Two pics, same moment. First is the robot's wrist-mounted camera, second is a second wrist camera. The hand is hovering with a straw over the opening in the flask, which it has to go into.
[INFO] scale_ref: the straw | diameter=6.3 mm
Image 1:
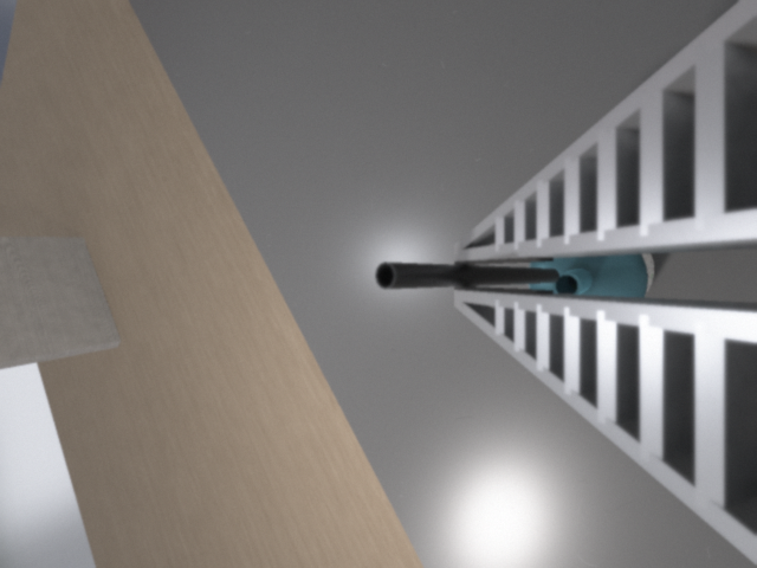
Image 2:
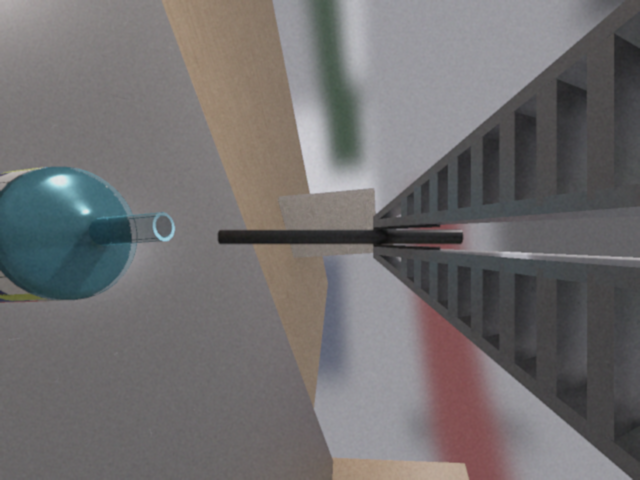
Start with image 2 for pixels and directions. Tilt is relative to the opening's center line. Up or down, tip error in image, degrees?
Up 4.4°
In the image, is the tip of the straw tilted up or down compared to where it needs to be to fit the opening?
up
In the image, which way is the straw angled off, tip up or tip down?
Tip up
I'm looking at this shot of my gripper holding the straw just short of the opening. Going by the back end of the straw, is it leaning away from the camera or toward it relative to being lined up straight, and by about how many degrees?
Away from the camera, 6.5°
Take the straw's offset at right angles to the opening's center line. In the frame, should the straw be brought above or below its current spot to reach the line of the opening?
Above
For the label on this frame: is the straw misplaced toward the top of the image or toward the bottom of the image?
Bottom
